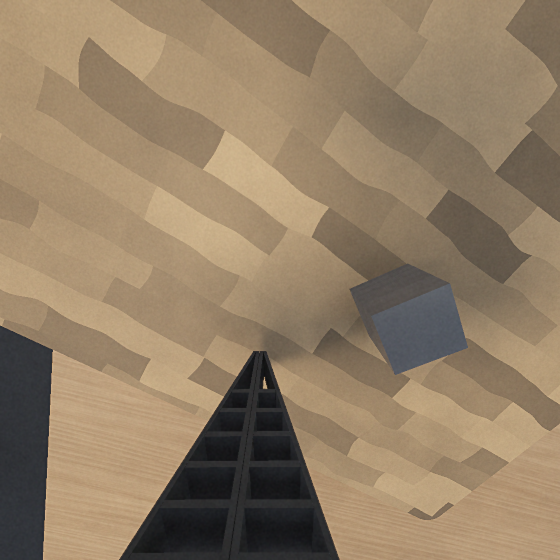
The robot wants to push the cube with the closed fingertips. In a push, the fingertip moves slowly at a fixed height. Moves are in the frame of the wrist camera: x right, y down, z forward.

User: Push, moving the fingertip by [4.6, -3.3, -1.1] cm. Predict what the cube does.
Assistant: It slides, and turns clockwise by about 30° (seen from above).
